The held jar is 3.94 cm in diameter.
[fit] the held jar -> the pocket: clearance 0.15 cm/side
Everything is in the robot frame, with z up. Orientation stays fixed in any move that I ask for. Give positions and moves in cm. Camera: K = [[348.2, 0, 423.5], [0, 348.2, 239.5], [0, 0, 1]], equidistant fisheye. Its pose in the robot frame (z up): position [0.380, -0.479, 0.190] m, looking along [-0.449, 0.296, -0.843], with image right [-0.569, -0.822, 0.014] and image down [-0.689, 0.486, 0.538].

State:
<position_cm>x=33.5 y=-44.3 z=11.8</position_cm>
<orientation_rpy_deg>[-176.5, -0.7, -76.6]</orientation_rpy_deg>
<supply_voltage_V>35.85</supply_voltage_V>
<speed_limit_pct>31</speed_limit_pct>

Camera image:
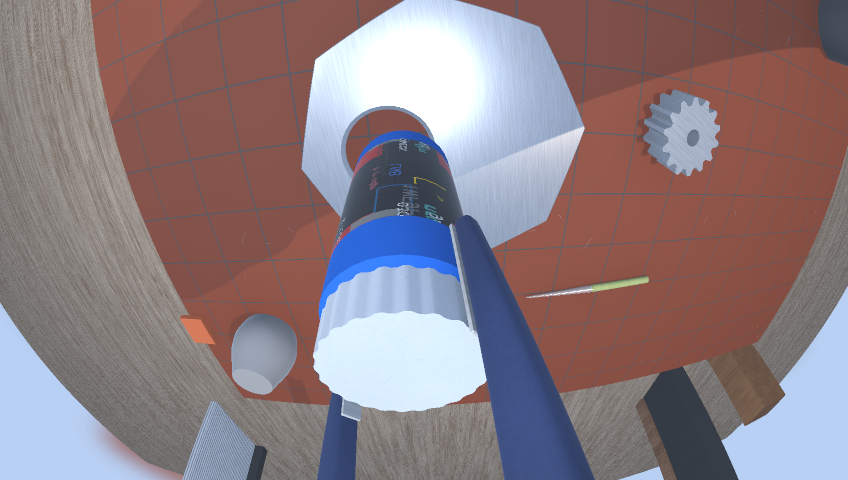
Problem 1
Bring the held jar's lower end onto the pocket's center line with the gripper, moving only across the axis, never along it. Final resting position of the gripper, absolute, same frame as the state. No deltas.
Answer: x=34.1 y=-43.7 z=11.8

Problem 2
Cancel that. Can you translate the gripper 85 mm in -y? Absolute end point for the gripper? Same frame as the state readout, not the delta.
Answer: x=33.5 y=-52.8 z=11.8

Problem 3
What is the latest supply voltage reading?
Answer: 35.85 V
